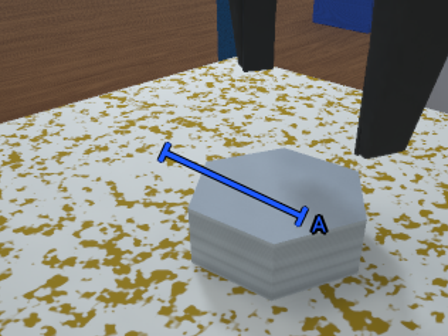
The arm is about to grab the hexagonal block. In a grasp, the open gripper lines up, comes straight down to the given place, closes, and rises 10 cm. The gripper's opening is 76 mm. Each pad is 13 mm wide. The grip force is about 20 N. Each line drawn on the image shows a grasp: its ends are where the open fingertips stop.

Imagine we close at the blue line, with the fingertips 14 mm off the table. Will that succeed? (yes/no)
no
